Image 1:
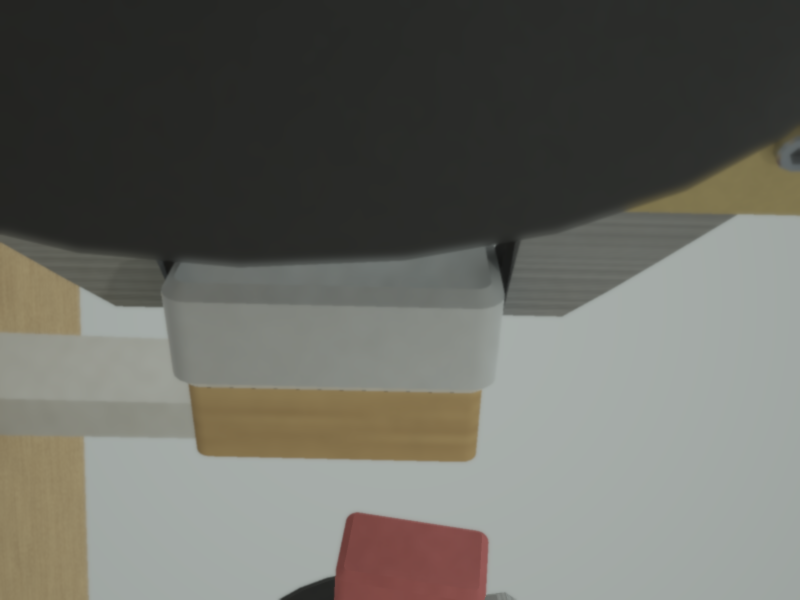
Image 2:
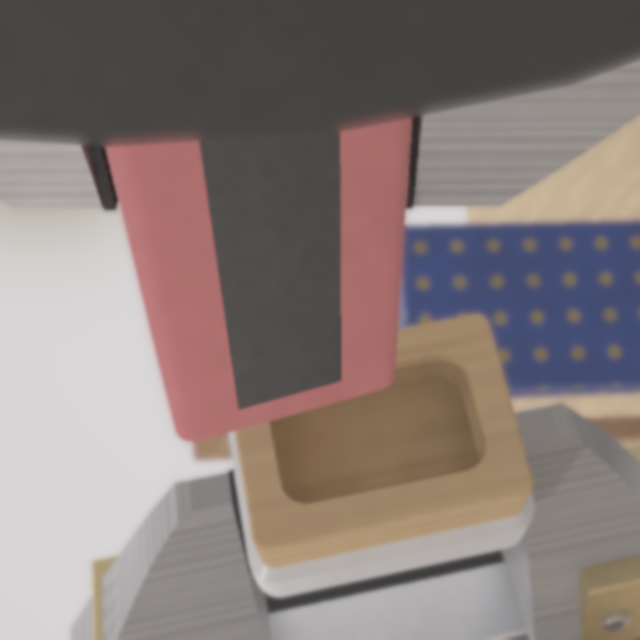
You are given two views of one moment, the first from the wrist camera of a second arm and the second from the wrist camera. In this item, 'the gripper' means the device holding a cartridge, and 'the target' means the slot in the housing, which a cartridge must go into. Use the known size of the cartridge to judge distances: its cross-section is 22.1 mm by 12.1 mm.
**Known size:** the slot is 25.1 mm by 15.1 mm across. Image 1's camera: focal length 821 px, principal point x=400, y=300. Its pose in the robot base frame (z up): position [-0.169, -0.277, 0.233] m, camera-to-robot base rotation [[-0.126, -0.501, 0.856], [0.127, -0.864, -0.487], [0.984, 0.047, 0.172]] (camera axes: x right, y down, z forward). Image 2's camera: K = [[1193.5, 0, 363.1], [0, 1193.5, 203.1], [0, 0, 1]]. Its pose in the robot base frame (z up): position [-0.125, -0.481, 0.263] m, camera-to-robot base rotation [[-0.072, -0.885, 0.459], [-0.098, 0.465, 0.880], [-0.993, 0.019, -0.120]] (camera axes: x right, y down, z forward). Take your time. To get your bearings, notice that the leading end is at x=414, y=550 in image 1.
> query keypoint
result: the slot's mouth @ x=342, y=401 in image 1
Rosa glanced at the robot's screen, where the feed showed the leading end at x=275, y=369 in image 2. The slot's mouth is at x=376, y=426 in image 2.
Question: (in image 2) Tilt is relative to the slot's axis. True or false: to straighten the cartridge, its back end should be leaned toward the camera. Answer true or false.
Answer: true

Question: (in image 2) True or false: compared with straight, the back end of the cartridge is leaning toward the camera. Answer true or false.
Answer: false

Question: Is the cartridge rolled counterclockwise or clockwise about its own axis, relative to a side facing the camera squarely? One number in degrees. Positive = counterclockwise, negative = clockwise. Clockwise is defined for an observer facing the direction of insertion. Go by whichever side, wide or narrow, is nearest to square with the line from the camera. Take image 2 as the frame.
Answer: 11

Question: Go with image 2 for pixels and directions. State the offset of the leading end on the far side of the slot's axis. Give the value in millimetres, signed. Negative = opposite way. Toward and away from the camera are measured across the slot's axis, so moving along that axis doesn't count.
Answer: -1

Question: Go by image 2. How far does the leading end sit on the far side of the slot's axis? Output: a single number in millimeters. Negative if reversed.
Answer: -1

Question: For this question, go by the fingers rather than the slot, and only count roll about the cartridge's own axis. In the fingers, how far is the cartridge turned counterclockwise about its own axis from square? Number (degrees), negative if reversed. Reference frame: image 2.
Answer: 17

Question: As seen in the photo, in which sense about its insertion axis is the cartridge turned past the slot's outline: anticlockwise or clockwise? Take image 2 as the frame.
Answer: anticlockwise

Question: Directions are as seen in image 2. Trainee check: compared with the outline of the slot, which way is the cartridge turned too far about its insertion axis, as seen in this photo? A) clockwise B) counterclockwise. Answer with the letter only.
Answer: B
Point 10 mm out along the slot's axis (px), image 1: x=343, y=459
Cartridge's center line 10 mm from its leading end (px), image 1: x=408, y=586
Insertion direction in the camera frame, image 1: [0.02, -0.86, -0.50]
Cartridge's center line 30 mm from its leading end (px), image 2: x=258, y=178
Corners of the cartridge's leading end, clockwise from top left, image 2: x=168, y=355, x=354, y=305, x=384, y=383, x=189, y=438
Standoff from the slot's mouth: 27 mm
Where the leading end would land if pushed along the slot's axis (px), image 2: x=292, y=445
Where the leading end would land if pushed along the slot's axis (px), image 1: x=421, y=404
